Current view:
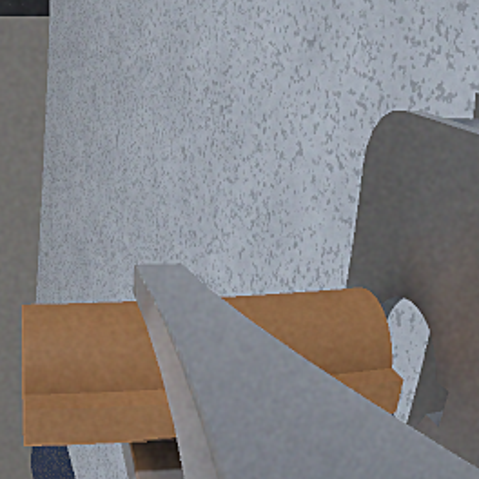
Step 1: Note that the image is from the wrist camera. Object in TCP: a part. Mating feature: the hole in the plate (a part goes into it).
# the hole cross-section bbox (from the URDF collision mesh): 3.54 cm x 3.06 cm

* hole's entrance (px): (397, 365)
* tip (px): (360, 353)
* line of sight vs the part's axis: 63°
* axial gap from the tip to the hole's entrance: 6.1 mm
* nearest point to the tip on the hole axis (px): (374, 367)
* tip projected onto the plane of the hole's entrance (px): (383, 351)

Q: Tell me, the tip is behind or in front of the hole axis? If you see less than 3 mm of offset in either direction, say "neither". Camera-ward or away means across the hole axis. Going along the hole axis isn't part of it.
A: behind

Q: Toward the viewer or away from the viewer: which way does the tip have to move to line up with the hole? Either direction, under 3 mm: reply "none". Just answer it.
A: toward

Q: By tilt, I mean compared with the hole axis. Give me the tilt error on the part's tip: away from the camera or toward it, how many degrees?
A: Toward the camera, 3°

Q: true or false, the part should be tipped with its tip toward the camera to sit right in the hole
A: false

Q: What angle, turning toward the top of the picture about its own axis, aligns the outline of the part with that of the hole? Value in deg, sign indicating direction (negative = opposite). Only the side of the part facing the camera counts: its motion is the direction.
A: 0
